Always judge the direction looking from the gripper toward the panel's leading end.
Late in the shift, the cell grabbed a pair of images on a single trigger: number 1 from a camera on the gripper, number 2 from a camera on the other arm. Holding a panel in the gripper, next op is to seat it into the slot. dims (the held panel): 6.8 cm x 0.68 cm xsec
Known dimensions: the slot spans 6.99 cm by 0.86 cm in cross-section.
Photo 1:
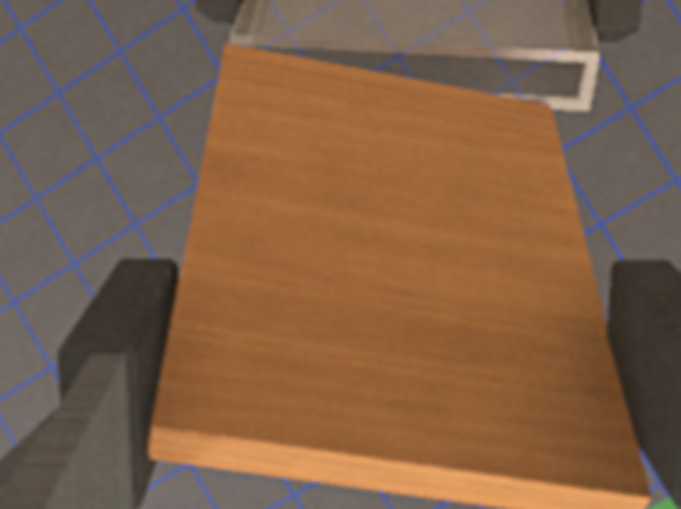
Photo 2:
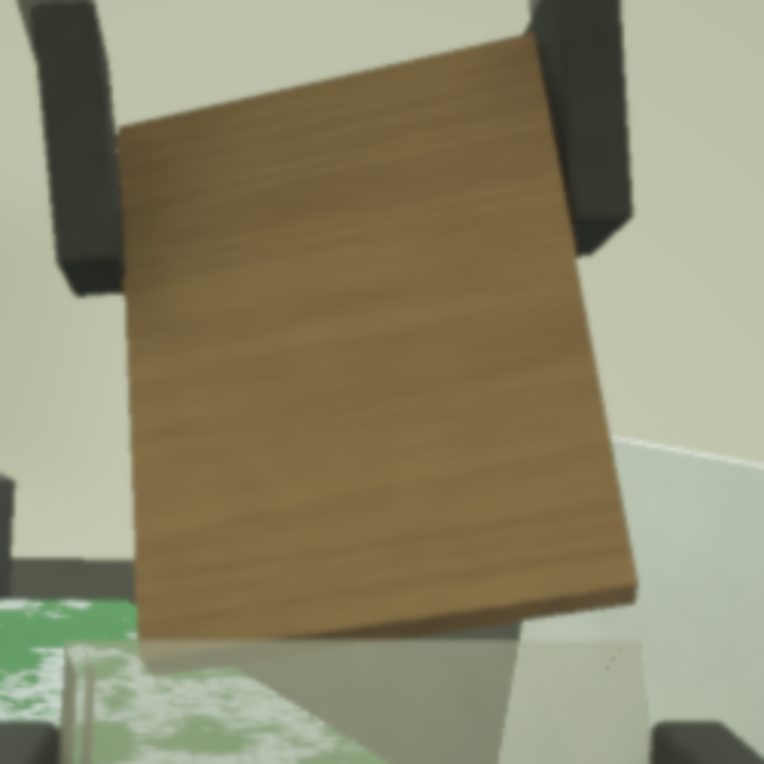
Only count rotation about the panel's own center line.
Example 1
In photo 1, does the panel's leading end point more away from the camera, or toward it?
Away

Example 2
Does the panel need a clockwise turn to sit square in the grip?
No
